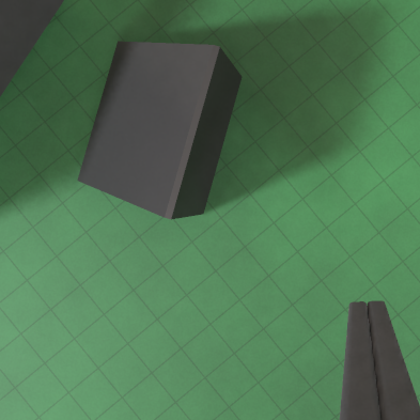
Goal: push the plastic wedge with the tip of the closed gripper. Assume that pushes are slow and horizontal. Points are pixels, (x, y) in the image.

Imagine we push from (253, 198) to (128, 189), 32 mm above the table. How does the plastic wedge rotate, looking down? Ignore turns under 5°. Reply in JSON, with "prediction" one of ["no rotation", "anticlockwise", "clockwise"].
{"prediction": "clockwise"}
